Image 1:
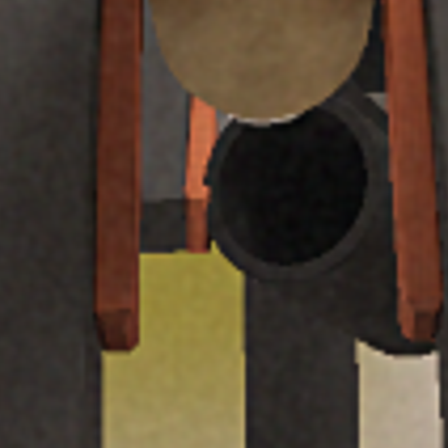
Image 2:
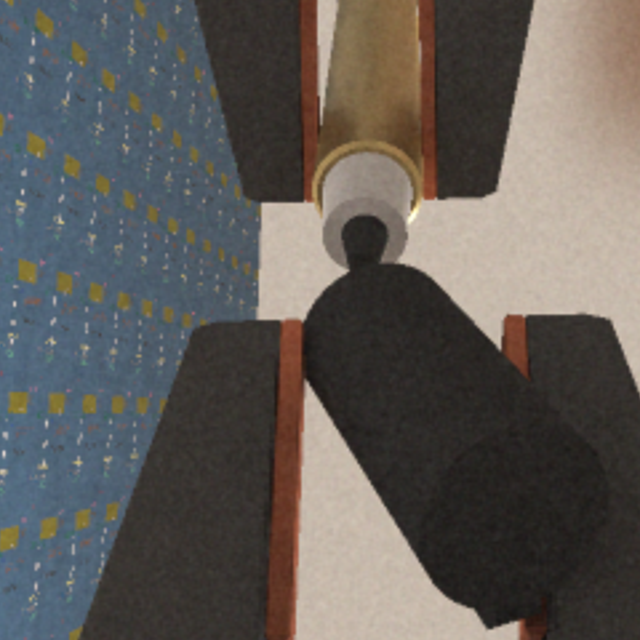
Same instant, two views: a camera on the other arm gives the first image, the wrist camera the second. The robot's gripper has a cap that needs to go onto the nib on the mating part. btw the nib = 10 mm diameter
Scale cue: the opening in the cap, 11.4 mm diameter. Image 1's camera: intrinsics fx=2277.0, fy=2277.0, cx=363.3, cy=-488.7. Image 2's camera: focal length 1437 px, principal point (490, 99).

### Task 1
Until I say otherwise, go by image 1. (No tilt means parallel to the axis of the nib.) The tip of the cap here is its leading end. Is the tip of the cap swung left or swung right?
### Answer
It's swung left.

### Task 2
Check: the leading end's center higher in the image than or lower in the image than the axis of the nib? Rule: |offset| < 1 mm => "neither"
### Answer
Lower

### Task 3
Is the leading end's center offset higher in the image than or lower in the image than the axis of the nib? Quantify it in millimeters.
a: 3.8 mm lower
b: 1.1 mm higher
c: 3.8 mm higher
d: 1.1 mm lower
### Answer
a

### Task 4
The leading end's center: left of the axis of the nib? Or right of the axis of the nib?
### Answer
Right

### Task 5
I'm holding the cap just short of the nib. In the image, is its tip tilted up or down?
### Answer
Up

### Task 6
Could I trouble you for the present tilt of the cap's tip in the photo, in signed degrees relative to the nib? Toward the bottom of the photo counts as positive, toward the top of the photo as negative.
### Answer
-4°
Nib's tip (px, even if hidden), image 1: (264, 73)
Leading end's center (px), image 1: (291, 183)
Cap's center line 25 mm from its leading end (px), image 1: (391, 254)
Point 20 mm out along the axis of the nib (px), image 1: (265, 129)
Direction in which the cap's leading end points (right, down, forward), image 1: [-0.30, -0.48, -0.83]
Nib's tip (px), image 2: (363, 266)
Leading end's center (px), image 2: (376, 337)
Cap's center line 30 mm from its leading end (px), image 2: (512, 512)
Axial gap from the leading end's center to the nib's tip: 20.2 mm
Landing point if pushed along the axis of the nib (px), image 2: (380, 232)
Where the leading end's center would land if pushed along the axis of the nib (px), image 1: (293, 133)

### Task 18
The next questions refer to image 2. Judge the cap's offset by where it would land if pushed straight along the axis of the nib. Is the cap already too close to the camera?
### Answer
Yes

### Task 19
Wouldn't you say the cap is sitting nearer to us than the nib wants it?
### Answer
Yes
